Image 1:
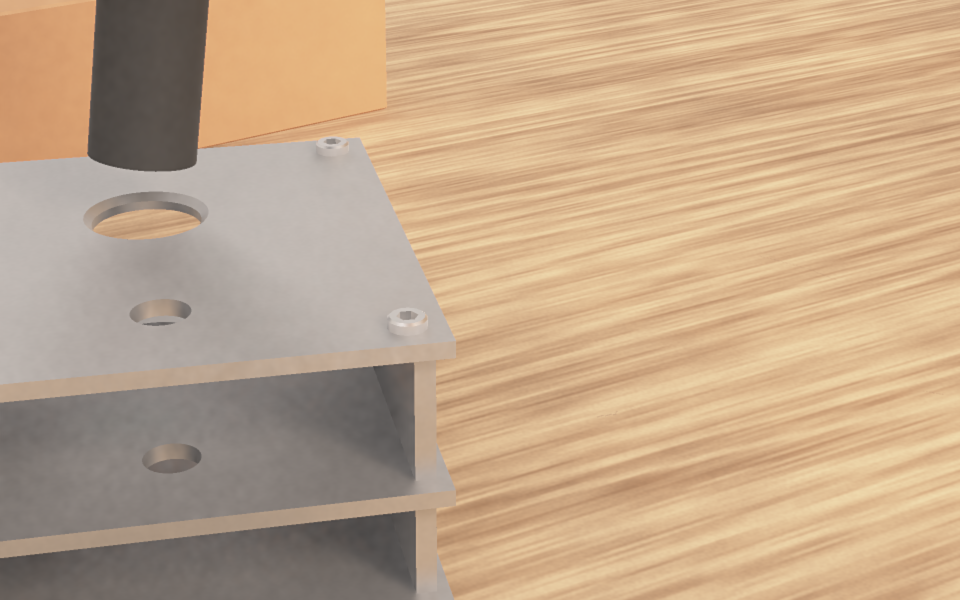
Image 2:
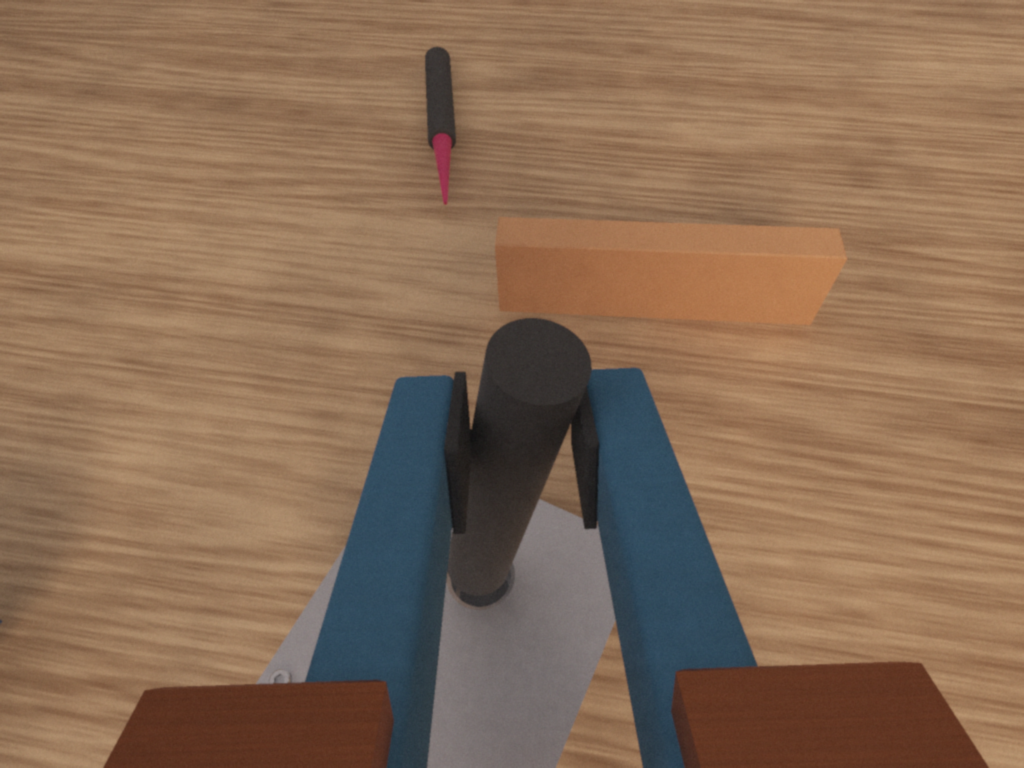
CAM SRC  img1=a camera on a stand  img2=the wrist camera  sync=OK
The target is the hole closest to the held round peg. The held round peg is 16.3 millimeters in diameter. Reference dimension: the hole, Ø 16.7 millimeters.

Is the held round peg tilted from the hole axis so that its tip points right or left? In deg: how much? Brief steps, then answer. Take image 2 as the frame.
Tip at (477, 564)
50 mm back along its center line: (503, 479)
If it were straight, that would be at (459, 484)
The difference has a component of 43.6 px right
At about 5.01 px/mm, that's 43.6 / 5.01 = 8.7 mm
Its rear end leans asin(8.7 / 50) = 10° that way, so its tip points left
So: left, 10 deg

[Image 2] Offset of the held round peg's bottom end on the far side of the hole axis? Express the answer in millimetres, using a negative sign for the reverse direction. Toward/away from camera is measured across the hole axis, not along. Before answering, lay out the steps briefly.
Image 2: tip at (477, 564), hole at (480, 574)
Image 1: tip at (142, 157), hole at (146, 214)
Let g be the gap along the axis, d the offset away from image 2's camera, and s the offset to the right in image 2
s ≈ 0.0 mm
In image 2 it looks 2.7 mm out along the axis: 0.3 g + 0.95 d = 2.7
In image 1 it looks 8.7 mm out along the axis: 0.92 g + 0.28 d + 0.26 s = 8.7
Solving: g = 9.5 mm, d = -0.2 mm
So: -0.2

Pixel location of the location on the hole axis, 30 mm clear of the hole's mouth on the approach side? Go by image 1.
(131, 25)

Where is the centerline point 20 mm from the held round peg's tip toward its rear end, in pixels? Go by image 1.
(151, 26)

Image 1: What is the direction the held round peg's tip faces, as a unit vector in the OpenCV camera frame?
[-0.12, 0.94, 0.31]

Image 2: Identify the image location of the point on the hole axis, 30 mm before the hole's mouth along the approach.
(471, 536)

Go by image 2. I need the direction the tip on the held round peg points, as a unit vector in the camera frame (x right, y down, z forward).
[-0.14, 0.56, 0.82]

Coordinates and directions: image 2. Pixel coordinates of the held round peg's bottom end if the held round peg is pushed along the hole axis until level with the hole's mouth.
(480, 575)

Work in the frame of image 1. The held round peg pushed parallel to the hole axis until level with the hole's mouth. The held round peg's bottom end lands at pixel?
(146, 215)

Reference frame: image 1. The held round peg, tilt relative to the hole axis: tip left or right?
left

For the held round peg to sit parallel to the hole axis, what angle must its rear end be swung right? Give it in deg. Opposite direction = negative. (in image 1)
-8
